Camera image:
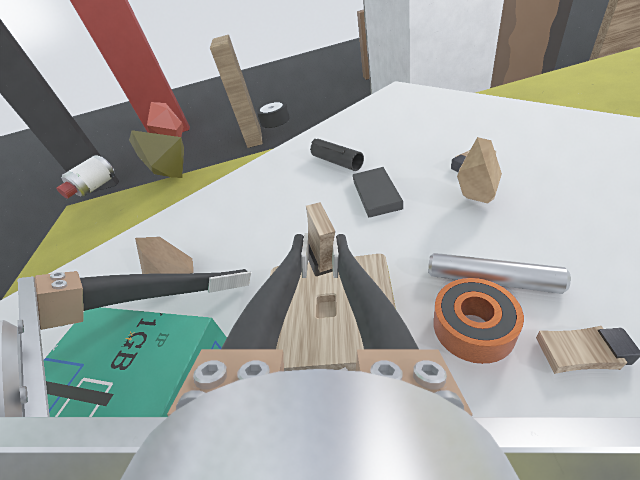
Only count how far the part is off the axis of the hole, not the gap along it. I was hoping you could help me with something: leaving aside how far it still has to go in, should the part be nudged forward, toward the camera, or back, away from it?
forward
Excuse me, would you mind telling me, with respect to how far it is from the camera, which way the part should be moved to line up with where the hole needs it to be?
Nearer the camera
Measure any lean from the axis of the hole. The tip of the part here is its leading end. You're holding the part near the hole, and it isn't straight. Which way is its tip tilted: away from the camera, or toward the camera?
away
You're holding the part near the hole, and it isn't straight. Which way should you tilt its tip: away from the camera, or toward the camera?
toward
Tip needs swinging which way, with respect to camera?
Toward the camera.
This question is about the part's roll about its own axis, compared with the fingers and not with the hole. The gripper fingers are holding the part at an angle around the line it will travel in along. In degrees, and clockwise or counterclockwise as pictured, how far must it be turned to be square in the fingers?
20 degrees, clockwise
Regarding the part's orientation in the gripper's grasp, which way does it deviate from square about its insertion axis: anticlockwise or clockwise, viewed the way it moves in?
Anticlockwise
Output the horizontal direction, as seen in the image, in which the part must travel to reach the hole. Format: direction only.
left
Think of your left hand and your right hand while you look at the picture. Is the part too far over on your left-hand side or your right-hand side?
It's too far over on the right-hand side.
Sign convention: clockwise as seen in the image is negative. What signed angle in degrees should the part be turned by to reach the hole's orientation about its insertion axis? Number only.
-20
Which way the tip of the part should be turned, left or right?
It should be turned to the right.
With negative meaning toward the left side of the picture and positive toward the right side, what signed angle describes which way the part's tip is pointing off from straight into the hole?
-9°
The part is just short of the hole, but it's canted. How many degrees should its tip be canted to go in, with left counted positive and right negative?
-9°
